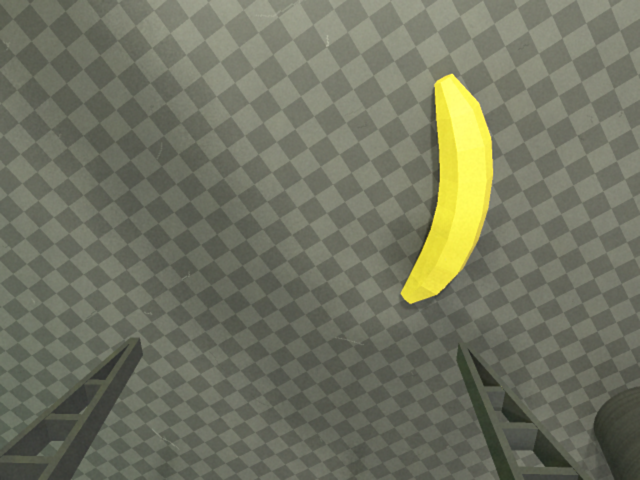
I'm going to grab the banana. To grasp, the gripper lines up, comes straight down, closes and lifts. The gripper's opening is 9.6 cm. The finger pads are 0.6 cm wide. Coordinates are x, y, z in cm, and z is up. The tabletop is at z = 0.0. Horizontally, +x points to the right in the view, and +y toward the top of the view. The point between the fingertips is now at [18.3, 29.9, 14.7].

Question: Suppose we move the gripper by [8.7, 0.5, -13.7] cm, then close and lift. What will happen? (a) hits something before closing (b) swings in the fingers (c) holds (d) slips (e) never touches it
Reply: c

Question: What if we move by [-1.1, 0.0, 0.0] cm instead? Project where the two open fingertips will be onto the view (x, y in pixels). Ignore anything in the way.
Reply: [107, 345] and [422, 350]

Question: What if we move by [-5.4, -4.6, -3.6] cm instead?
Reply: [60, 384] and [290, 388]

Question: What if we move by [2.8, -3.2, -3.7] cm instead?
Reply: [256, 358] and [497, 362]

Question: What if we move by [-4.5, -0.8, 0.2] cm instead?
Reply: [0, 368] and [308, 373]

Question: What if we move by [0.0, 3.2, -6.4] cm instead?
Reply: [188, 185] and [428, 187]

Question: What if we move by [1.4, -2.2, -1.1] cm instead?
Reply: [201, 380] and [482, 385]

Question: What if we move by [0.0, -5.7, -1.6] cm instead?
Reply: [178, 443] and [430, 448]
